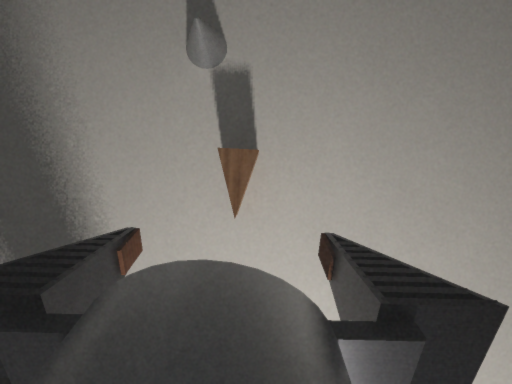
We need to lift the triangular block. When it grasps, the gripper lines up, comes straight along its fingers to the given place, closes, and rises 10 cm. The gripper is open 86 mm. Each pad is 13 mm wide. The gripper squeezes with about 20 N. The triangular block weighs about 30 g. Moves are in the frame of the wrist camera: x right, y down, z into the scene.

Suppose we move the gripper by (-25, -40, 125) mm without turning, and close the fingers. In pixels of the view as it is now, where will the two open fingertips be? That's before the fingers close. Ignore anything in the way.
(172, 173) and (262, 176)

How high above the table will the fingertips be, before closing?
21 mm

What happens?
It's held firmly, and lifts cleanly.

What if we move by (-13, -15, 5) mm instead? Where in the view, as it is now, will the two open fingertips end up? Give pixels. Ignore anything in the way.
(119, 207) and (290, 212)

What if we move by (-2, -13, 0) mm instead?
(138, 212) and (316, 218)

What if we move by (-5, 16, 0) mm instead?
(130, 272) and (308, 277)

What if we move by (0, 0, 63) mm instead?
(179, 223) and (298, 226)

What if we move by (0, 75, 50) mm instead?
(174, 336) and (301, 339)

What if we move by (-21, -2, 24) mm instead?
(123, 227) and (273, 231)

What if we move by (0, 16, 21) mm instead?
(157, 261) and (310, 265)
